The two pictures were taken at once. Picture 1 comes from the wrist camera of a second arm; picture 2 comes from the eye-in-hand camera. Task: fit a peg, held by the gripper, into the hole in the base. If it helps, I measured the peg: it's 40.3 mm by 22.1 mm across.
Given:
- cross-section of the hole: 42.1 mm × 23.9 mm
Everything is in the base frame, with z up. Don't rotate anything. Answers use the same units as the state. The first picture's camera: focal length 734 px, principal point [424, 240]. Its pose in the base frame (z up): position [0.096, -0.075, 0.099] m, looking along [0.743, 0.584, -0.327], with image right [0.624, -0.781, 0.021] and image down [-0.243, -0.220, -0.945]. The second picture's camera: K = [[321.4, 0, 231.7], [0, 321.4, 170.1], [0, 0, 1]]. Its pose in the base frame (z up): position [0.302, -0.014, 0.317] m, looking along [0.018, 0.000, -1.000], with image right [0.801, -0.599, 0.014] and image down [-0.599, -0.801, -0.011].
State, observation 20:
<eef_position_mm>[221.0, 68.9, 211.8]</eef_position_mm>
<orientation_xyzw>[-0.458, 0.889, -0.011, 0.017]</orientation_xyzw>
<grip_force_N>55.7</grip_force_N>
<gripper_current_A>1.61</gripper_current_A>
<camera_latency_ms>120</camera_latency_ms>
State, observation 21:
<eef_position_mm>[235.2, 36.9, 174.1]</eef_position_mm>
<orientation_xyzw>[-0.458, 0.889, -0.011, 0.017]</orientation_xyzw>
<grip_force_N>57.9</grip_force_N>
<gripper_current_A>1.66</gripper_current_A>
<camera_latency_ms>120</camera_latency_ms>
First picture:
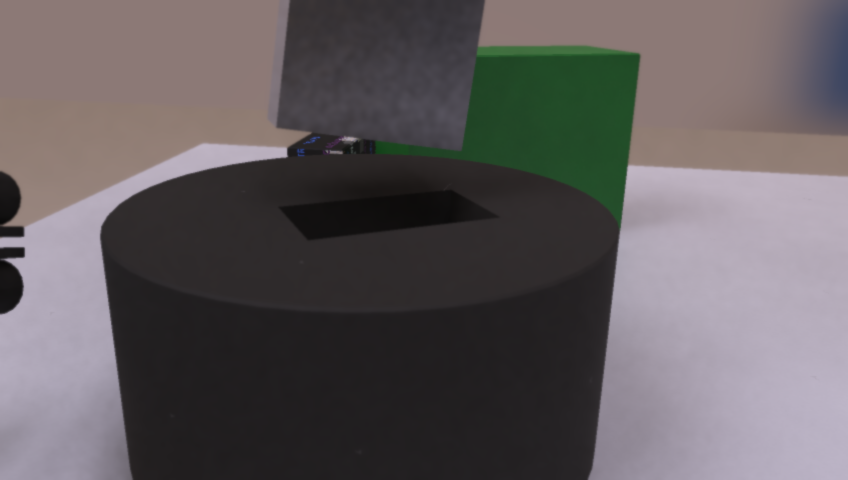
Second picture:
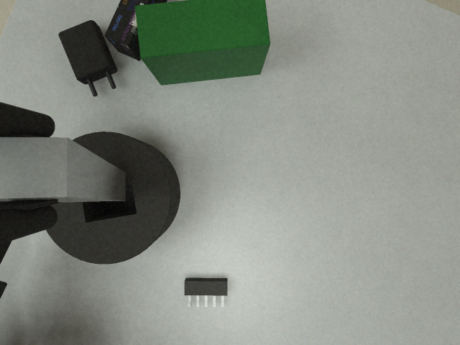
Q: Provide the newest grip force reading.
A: 57.9 N
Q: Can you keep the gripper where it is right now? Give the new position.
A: [235.2, 36.9, 174.1]
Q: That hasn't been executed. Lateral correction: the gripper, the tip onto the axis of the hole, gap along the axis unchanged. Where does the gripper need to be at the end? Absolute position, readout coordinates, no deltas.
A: [229.2, 23.7, 174.1]
